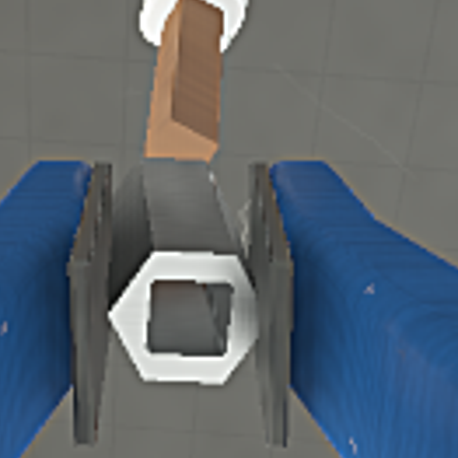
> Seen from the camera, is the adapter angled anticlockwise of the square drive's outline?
Yes
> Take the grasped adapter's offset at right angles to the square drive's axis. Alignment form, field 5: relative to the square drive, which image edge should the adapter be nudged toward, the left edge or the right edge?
Right edge
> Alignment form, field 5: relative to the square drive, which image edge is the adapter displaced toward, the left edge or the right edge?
Left edge
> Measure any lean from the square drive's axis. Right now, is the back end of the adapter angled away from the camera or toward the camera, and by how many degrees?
Toward the camera, 14 degrees
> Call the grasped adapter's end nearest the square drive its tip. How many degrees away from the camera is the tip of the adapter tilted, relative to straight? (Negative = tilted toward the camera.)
14°
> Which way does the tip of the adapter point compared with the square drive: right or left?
Left
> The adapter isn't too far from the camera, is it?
No, it isn't.
